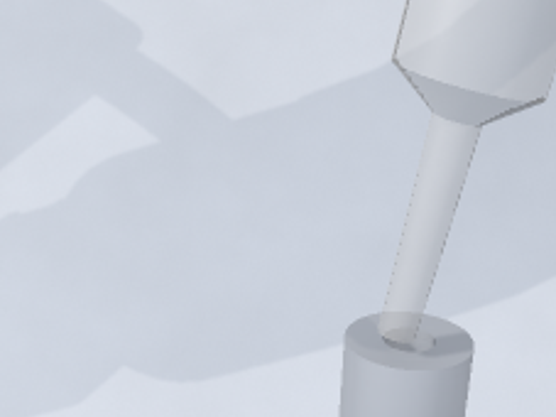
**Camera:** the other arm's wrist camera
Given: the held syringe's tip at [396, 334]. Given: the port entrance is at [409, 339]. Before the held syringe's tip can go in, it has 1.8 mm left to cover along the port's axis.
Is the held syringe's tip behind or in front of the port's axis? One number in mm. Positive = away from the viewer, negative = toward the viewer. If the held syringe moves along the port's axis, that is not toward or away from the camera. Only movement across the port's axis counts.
-3.0
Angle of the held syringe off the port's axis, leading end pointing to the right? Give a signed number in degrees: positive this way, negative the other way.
-10
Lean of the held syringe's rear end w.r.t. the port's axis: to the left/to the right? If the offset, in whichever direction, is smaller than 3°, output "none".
right
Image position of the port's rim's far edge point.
[410, 327]
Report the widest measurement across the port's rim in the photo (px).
54
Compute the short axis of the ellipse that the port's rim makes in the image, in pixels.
24
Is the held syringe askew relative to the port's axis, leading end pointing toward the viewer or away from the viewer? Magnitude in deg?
6° toward
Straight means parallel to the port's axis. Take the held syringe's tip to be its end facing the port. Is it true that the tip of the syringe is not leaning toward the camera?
No
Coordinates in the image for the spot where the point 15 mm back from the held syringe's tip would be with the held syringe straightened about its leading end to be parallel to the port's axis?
[412, 159]
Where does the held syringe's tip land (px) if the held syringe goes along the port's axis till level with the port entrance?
[394, 354]
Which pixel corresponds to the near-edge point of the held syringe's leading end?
[395, 341]
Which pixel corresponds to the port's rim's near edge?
[408, 351]
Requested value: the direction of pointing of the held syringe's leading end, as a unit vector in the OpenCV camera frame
[-0.24, 0.89, 0.40]
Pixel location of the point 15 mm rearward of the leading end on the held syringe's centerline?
[445, 160]
